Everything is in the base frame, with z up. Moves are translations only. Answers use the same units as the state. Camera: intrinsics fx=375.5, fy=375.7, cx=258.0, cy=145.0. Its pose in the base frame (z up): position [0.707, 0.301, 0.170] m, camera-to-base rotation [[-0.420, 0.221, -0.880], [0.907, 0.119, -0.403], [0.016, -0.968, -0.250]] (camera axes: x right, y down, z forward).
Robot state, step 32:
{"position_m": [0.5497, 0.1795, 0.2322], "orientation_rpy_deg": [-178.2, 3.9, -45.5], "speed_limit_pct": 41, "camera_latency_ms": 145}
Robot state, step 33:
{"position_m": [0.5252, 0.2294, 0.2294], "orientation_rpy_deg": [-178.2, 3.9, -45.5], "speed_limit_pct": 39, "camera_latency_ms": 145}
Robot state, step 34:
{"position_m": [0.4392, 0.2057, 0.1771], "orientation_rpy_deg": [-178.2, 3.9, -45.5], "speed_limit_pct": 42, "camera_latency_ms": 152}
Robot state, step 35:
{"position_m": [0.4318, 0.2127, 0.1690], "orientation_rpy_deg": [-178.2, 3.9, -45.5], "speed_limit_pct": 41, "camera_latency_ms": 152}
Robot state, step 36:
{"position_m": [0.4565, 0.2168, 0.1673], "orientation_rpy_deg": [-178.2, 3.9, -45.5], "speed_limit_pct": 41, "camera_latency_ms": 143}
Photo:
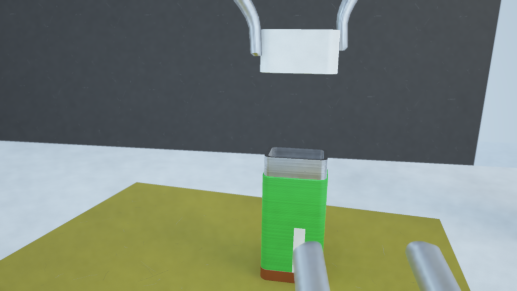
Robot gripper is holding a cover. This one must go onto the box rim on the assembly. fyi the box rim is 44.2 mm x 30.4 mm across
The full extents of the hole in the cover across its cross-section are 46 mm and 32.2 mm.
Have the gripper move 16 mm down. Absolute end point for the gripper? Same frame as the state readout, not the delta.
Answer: [0.4565, 0.2168, 0.1513]
